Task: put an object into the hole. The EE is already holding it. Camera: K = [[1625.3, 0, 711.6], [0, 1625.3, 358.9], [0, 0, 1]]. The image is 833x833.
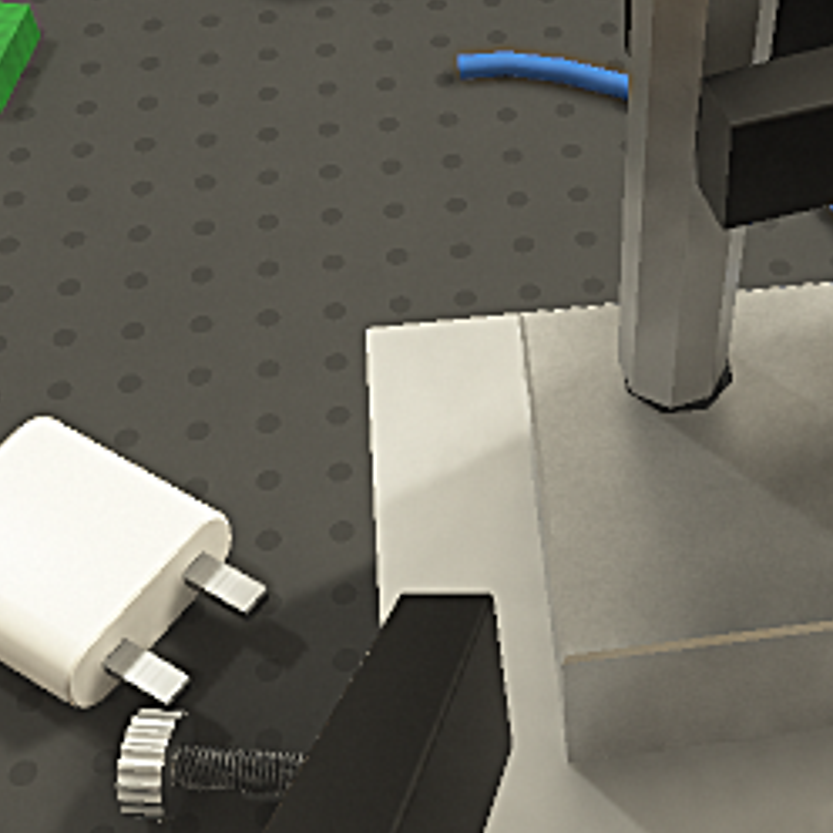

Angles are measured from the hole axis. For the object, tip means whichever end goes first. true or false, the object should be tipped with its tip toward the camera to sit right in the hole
true

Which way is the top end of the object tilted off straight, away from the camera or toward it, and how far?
Toward the camera, 4 degrees

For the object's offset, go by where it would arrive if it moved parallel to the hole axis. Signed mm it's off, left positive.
0.8 mm

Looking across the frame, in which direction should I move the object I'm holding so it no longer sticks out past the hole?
To the right.

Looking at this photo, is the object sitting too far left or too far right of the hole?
It's sitting too far left.

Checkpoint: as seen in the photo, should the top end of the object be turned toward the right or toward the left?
left

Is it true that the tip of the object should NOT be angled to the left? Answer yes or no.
yes
